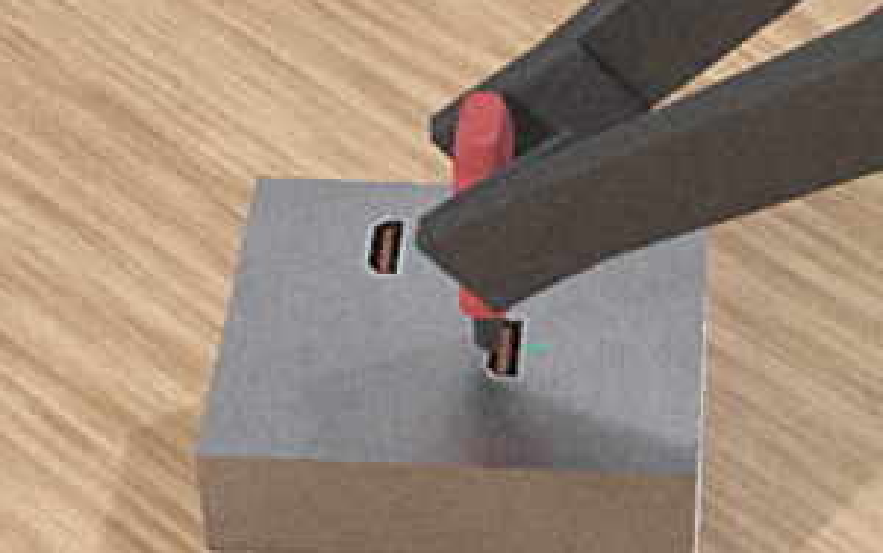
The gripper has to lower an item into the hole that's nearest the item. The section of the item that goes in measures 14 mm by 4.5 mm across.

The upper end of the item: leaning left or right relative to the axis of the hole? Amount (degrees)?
left, 1°
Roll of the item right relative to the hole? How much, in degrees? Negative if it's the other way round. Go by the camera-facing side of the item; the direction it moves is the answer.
0
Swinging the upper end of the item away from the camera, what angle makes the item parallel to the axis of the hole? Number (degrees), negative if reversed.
7
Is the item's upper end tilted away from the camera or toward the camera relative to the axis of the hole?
toward
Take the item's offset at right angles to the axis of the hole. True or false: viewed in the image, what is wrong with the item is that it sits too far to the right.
False
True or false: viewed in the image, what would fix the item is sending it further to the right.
True
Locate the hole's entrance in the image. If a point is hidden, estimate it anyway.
(504, 347)
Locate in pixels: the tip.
(490, 321)
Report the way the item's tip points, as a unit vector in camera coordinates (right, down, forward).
[-0.01, 0.60, 0.80]
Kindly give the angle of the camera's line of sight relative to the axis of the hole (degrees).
50°
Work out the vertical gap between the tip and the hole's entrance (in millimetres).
5 mm
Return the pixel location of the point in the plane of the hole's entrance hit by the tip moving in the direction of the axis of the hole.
(490, 346)
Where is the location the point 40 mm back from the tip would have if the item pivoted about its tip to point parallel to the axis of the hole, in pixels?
(484, 119)
